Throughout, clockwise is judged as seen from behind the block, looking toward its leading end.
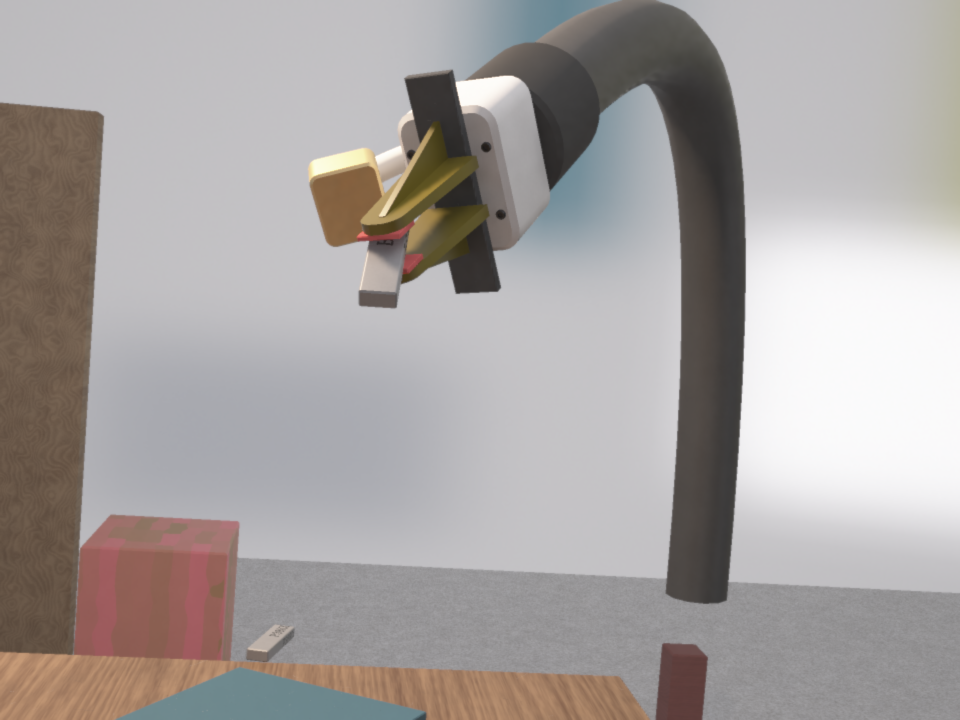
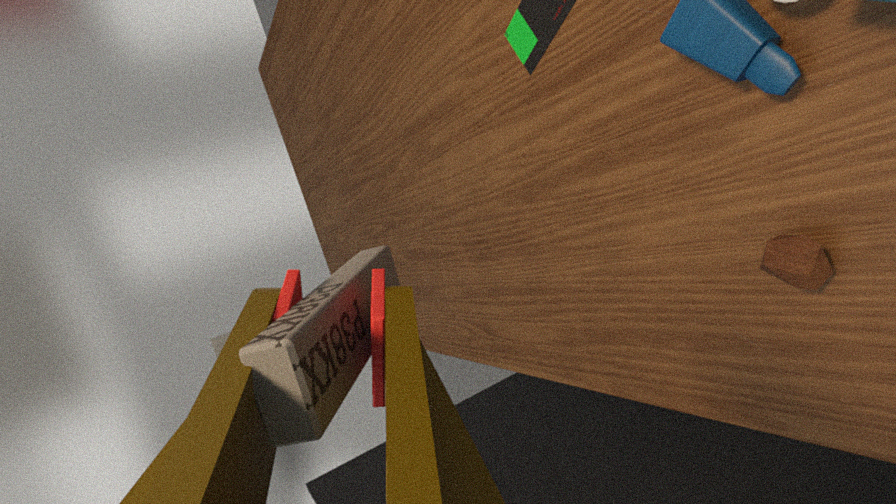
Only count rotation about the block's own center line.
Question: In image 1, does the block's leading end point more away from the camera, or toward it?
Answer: toward

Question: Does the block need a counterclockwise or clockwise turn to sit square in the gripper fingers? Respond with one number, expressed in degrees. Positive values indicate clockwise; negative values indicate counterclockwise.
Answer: 15.7
